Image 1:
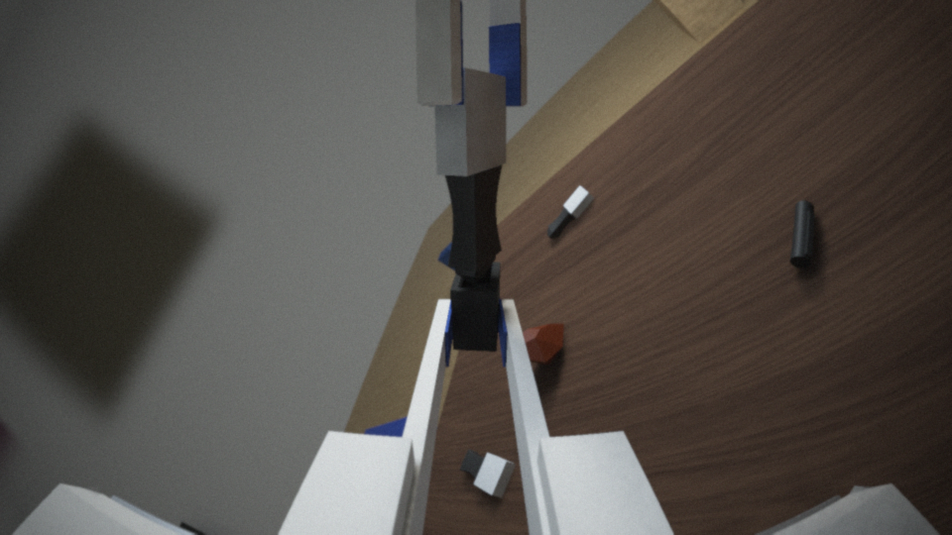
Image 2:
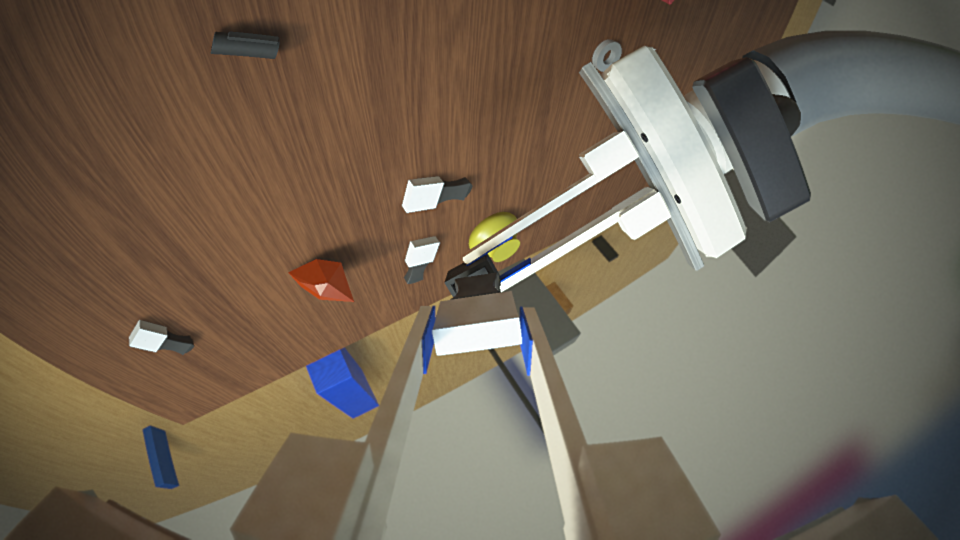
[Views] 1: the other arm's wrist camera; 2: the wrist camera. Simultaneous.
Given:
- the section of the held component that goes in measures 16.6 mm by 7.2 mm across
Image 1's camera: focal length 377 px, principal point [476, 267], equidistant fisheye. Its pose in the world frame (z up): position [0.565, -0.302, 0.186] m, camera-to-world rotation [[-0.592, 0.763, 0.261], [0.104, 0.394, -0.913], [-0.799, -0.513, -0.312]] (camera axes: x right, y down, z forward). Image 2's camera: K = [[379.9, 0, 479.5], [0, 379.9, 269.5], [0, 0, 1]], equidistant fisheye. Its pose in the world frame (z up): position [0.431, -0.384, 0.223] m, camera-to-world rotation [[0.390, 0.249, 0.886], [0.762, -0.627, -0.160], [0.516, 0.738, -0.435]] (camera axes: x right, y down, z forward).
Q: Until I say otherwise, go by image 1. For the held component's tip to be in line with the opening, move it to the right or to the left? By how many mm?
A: 0.3 mm right
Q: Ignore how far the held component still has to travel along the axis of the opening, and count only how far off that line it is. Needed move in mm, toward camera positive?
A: -2.9 mm
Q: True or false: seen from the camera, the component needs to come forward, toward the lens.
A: False
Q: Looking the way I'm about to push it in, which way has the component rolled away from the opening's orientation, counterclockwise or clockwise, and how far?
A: Clockwise, 20°.
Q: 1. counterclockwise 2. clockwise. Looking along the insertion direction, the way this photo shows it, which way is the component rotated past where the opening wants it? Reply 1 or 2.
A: 2
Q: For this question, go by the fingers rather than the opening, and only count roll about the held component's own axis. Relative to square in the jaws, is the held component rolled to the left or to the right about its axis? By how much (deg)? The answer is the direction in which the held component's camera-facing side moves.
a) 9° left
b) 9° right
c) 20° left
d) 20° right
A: b
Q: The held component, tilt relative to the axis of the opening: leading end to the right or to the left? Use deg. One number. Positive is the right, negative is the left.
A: 0
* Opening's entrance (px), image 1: [477, 275]
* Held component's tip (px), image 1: [476, 278]
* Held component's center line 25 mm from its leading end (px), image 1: [475, 207]
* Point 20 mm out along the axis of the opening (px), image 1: [476, 220]
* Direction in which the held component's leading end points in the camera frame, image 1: [0.01, 0.92, 0.40]
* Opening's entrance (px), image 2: [472, 284]
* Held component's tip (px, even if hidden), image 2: [477, 281]
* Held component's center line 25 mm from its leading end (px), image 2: [477, 297]
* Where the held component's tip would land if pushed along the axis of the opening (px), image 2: [477, 281]
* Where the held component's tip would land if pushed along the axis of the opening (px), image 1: [476, 278]
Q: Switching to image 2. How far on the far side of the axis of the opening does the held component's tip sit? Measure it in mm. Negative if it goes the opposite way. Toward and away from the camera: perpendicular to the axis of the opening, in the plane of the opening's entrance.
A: -1.5
